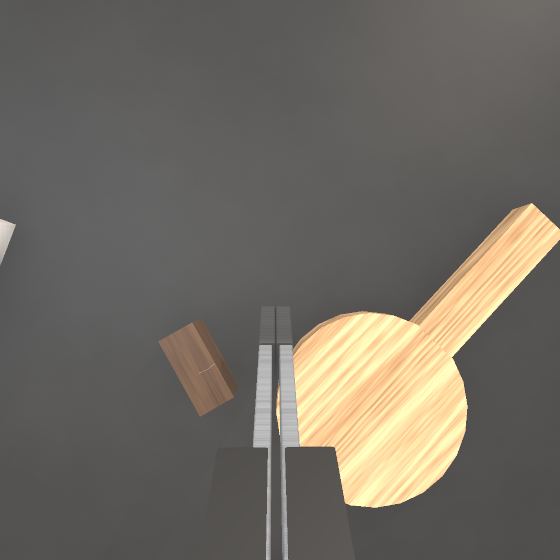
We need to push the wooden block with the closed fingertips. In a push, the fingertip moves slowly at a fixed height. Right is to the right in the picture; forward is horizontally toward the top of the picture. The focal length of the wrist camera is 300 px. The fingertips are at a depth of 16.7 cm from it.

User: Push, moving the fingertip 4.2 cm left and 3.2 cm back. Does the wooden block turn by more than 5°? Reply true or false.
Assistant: true

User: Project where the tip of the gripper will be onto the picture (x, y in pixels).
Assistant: (199, 381)

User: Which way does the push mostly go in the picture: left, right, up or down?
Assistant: left

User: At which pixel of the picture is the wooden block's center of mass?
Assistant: (200, 364)

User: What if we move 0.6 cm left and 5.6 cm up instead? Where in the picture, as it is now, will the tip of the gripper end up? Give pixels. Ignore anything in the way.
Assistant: (259, 341)
